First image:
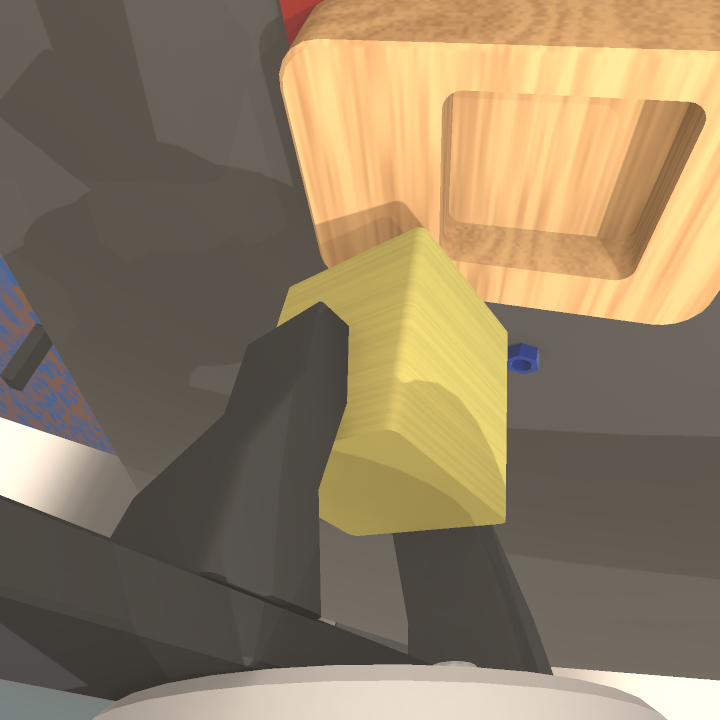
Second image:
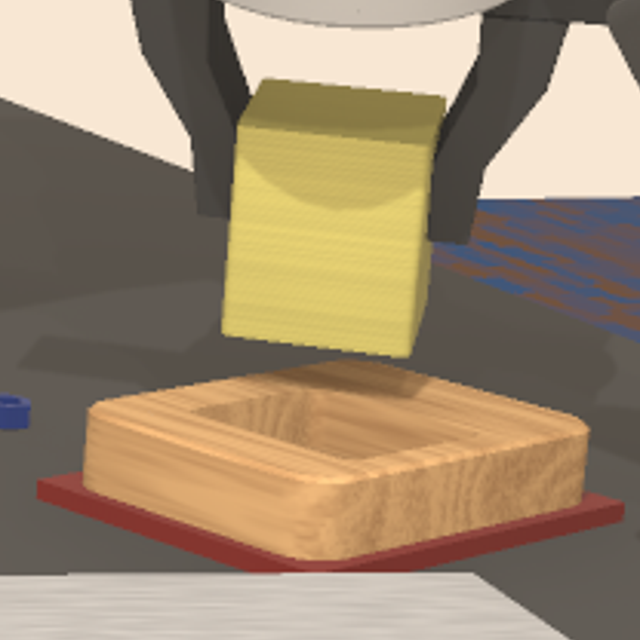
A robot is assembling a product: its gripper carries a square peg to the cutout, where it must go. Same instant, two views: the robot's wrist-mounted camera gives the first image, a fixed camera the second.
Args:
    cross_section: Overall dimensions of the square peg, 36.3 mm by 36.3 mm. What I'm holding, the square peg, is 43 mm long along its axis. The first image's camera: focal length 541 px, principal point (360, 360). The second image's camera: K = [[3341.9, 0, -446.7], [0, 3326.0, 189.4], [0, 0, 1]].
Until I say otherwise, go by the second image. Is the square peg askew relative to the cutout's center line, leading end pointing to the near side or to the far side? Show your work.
If it were straight, the square peg would be seen about 78° from end-on
It's seen about 71° from end-on
Its rear end leans 78 - 71 = 7° to the near side, so its leading end points to the far side
Answer: far side

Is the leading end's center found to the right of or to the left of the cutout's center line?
left

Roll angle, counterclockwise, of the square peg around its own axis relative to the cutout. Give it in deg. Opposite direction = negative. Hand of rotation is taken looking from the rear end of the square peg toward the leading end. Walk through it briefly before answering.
Across its leading end, its midline runs from (233, 305) to (418, 327)
Matched to the cutout, that would run from (254, 291) to (398, 342)
So it's rolled about 33° counterclockwise
Answer: 33

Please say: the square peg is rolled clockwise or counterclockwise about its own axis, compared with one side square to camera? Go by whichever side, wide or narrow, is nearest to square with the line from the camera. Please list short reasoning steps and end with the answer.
Across its leading end, its midline runs from (233, 305) to (418, 327)
Square to the camera, that would run from (232, 307) to (419, 325)
So it's rolled about 5° clockwise
Answer: clockwise

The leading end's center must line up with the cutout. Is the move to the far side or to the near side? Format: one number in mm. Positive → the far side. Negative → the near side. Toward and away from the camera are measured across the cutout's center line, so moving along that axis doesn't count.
-36.4

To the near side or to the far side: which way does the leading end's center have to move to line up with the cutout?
near side

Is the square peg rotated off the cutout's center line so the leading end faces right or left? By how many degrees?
0°

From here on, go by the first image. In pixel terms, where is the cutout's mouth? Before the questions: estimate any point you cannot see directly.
(547, 197)

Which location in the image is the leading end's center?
(398, 312)

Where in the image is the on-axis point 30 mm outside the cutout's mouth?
(530, 327)

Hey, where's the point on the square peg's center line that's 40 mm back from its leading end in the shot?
(370, 478)

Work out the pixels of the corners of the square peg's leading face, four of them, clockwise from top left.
(285, 289), (422, 224), (510, 335), (380, 374)

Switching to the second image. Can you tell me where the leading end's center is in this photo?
(325, 316)

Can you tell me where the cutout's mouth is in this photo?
(334, 422)

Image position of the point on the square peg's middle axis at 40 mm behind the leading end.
(342, 124)

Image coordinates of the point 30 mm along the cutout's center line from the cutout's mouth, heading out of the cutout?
(349, 268)

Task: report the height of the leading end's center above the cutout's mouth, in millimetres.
12.4 mm

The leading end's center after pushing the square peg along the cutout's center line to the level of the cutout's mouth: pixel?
(319, 376)

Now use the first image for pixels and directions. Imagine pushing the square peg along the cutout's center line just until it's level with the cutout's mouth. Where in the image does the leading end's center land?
(410, 270)
